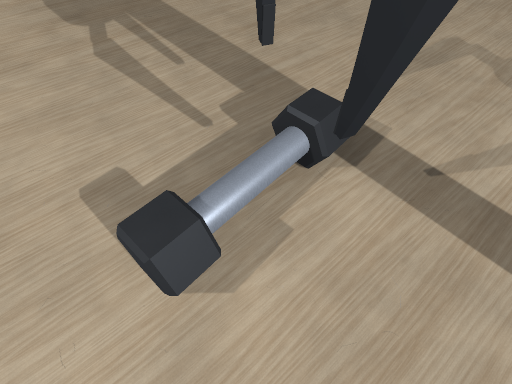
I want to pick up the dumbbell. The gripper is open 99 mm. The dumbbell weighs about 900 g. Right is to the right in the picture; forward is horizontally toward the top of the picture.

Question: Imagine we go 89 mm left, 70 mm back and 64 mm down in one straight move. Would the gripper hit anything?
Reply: Yes.
